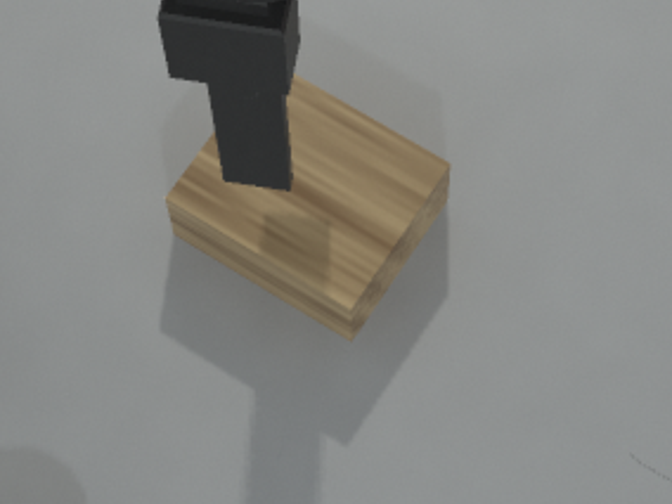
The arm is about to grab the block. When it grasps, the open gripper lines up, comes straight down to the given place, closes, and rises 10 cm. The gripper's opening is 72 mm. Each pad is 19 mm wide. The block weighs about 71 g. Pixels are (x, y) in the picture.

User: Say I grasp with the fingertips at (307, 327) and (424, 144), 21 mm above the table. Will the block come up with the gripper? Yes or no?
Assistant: Yes
